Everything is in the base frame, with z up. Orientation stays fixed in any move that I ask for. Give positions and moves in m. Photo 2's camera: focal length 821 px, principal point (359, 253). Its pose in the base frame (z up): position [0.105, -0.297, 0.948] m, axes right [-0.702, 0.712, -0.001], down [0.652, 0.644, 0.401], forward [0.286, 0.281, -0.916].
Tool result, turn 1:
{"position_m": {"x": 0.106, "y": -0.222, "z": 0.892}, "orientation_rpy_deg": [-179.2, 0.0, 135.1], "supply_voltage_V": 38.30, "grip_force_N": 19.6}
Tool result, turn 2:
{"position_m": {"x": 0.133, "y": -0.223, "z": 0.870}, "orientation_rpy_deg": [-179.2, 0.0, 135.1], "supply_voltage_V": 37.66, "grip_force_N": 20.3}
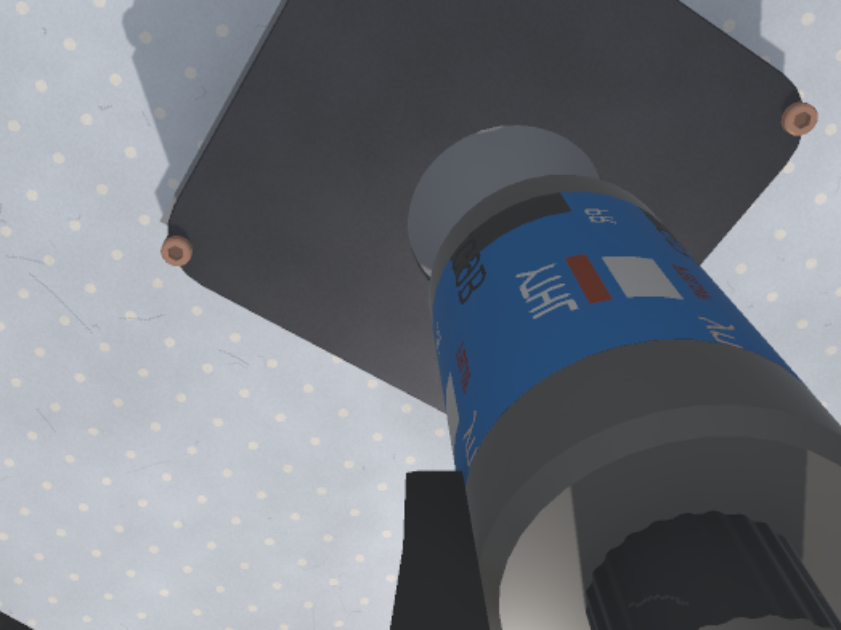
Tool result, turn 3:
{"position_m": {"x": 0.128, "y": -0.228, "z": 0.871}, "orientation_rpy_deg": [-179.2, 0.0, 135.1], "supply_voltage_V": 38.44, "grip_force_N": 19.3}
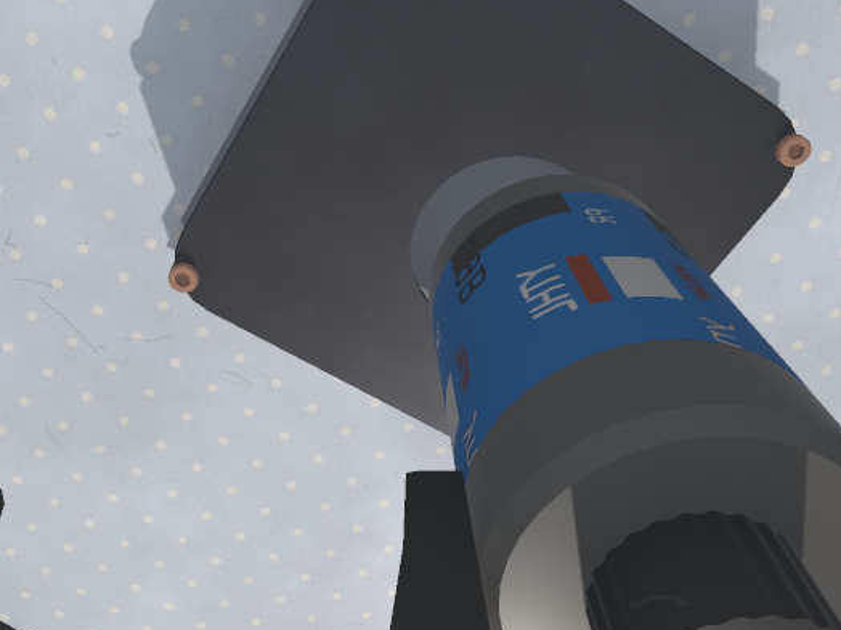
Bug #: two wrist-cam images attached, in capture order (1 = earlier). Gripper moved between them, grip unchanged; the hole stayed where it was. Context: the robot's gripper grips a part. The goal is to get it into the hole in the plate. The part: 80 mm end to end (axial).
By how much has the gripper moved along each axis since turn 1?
{"x": 0.022, "y": -0.006, "z": -0.021}
